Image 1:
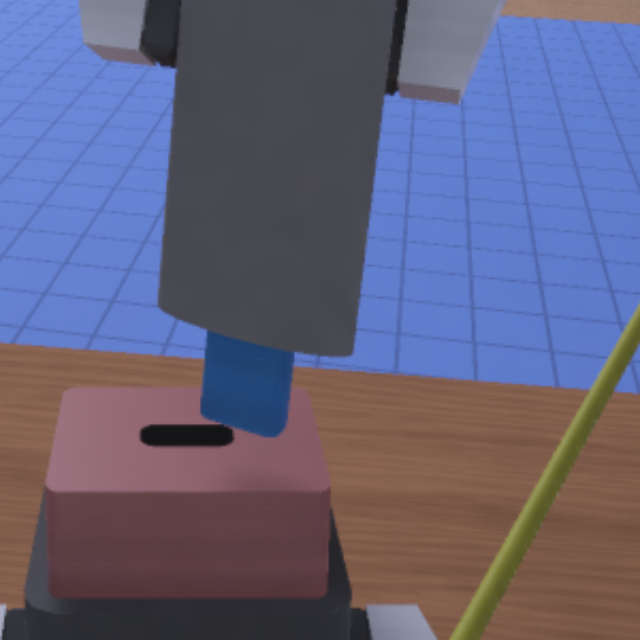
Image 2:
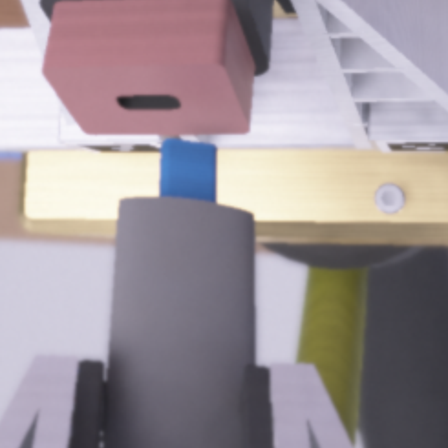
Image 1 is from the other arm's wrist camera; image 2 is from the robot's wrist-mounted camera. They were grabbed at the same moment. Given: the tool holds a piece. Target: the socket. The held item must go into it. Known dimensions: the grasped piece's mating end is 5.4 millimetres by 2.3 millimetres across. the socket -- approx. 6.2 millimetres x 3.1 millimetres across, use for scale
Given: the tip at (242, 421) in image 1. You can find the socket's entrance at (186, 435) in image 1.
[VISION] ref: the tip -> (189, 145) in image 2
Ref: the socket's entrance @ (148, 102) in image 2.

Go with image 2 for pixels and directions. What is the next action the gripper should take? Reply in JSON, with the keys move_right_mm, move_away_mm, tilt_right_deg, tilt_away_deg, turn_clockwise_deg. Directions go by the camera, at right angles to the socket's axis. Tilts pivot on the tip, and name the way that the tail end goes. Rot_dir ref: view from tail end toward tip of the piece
{"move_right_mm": -4.3, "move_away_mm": -2.4, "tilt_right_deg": -4, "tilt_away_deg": 1, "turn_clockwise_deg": -27}
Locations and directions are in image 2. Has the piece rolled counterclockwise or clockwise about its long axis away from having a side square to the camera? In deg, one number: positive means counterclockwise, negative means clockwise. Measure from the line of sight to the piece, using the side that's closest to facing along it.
-13
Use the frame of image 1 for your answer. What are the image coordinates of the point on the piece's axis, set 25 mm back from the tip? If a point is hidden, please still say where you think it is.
(282, 25)
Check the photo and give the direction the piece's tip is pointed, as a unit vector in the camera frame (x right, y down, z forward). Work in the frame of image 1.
[-0.08, 0.97, 0.23]
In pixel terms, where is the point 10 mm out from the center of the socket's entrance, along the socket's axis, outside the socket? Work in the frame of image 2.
(134, 202)
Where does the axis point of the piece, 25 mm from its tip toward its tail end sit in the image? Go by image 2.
(181, 426)
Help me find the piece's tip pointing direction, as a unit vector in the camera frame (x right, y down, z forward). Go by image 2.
[0.03, -0.82, 0.58]
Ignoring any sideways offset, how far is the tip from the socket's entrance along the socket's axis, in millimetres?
2.8 mm
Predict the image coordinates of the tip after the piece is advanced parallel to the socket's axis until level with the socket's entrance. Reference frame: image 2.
(191, 119)
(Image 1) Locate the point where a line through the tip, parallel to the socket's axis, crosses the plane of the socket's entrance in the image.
(242, 462)
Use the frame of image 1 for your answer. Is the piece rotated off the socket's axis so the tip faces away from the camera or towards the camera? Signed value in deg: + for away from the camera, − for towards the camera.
0
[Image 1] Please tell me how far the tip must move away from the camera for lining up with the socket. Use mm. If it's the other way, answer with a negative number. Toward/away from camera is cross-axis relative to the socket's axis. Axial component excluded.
3.4
